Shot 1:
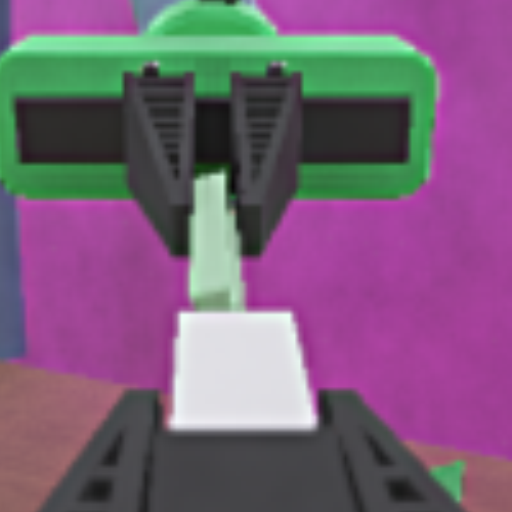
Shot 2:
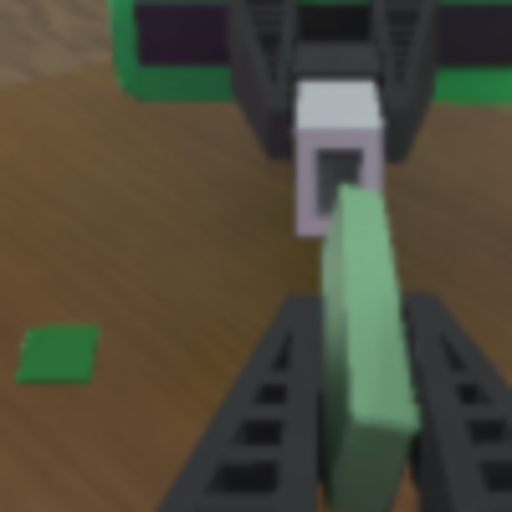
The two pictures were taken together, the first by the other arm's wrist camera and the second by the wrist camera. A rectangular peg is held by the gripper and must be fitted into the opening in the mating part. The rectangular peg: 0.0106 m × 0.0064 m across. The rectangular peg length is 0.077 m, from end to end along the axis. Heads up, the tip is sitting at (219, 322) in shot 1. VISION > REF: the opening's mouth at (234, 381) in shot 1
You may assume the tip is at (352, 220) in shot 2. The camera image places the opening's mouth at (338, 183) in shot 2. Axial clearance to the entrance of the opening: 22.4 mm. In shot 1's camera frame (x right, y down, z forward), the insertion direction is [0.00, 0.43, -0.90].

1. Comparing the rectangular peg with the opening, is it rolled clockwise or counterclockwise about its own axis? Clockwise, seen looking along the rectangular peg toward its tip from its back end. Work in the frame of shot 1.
Clockwise

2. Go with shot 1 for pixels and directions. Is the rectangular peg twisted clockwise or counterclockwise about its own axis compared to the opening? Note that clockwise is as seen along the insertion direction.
Clockwise

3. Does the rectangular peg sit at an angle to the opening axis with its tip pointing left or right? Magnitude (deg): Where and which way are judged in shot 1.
0.1° left

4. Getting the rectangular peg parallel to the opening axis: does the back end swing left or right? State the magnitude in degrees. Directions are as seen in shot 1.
0.1° left
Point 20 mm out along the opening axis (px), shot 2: (340, 220)

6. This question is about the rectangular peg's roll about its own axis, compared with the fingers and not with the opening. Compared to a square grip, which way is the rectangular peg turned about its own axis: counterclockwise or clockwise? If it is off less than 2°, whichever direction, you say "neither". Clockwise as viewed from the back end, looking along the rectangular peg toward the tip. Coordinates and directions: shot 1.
Clockwise
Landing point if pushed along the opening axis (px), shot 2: (349, 179)
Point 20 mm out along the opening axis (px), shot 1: (231, 332)
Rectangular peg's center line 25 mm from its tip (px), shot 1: (217, 273)
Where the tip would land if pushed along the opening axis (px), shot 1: (221, 376)

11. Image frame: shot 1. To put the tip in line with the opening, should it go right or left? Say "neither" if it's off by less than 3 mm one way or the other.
neither
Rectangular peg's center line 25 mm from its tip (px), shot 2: (356, 277)
